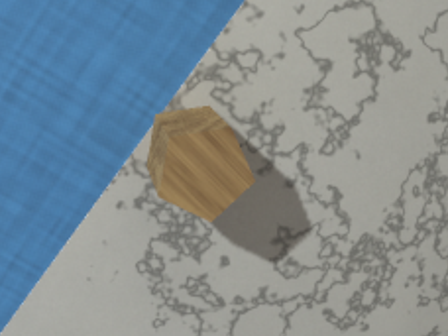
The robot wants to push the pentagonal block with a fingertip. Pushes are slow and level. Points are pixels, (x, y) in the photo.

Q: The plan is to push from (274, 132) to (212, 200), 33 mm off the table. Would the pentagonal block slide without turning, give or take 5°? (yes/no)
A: no
